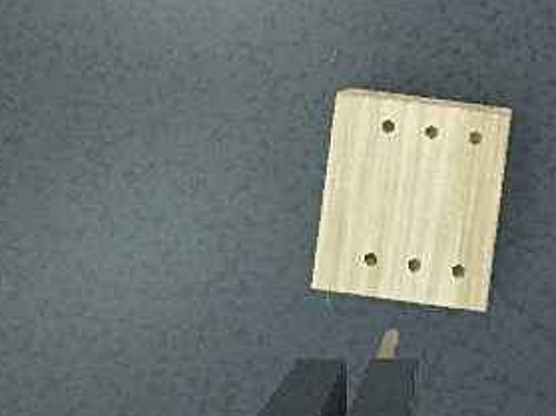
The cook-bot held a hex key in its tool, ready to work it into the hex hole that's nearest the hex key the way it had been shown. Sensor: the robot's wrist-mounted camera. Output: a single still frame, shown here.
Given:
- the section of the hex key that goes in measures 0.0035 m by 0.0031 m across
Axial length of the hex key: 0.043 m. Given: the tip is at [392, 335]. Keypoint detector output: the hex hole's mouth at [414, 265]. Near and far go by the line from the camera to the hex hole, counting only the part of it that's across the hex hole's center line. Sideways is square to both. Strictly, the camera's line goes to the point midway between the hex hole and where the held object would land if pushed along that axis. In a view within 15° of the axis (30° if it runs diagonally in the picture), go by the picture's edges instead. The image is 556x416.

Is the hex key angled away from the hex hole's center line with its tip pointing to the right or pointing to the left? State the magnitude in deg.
left, 1°

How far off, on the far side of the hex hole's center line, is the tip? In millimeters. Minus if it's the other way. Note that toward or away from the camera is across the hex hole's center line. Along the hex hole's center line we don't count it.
+3.7

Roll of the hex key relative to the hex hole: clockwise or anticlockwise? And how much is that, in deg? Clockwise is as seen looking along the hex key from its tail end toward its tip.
Can't tell exactly from this view: probably between 23° clockwise and 15° anticlockwise. A closer look or another angle would help.

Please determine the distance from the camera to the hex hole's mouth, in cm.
17.5 cm

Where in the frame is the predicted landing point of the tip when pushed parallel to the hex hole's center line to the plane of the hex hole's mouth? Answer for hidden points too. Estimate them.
[413, 279]

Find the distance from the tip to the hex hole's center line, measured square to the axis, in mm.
3.9 mm

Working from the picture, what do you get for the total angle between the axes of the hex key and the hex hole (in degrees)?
1°
